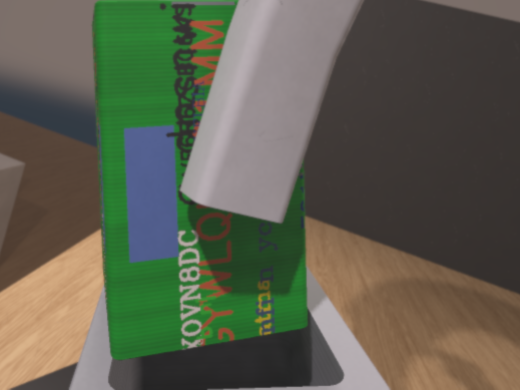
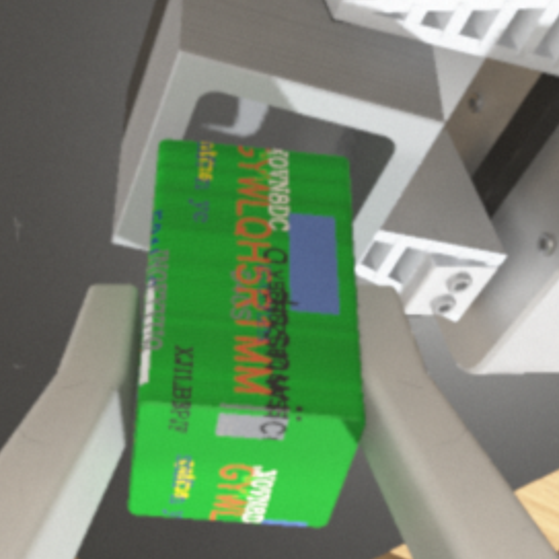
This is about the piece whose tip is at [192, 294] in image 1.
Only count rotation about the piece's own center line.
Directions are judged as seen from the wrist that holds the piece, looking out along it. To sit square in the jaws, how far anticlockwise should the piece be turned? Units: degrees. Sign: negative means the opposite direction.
7
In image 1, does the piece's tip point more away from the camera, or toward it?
away
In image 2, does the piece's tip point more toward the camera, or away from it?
away
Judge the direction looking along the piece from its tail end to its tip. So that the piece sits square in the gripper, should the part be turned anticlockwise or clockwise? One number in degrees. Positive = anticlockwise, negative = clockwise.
7
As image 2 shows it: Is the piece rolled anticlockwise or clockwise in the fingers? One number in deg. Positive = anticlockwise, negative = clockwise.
-7
